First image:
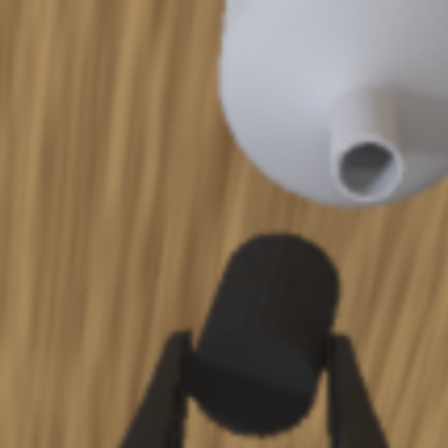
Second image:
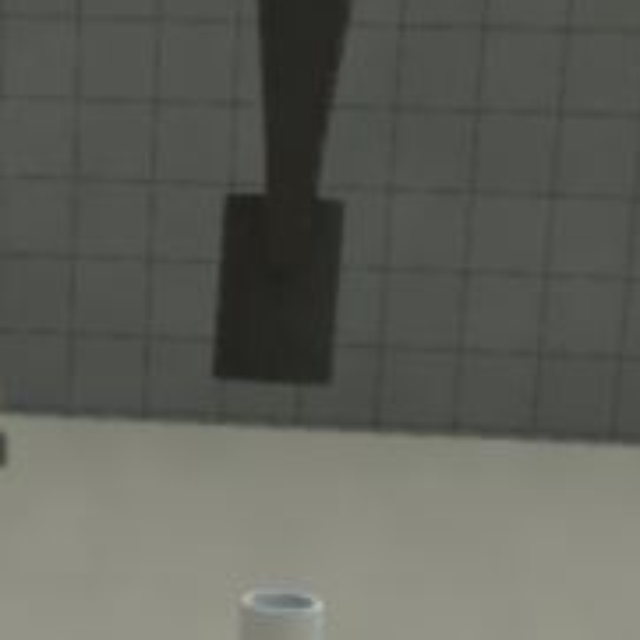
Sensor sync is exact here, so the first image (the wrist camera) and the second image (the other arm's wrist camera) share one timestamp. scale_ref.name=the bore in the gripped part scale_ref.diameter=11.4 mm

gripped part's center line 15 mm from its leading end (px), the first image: (264, 343)
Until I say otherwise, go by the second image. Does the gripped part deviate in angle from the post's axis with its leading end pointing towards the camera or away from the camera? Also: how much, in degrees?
8 deg towards
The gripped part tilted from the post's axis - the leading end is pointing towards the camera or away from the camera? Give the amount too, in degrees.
8 deg towards
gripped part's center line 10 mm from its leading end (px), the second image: (276, 307)
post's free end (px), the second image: (281, 601)
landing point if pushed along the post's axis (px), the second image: (261, 576)
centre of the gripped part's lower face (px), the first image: (282, 284)
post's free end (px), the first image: (368, 169)
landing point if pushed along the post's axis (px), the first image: (283, 190)
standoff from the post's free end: 27.4 mm
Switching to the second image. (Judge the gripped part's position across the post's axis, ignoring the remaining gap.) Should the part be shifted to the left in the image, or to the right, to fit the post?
It should be shifted to the right.
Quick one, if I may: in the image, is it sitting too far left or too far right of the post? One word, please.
left
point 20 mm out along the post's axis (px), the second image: (289, 454)
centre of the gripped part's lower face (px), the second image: (271, 381)
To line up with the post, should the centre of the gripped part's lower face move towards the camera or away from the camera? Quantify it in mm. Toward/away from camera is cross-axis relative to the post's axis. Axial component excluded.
12.6 mm towards
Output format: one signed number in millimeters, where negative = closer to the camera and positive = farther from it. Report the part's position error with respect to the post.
12.6
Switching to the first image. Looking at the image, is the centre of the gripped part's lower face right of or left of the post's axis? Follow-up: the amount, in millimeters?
12.7 mm left
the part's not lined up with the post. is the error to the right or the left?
to the left
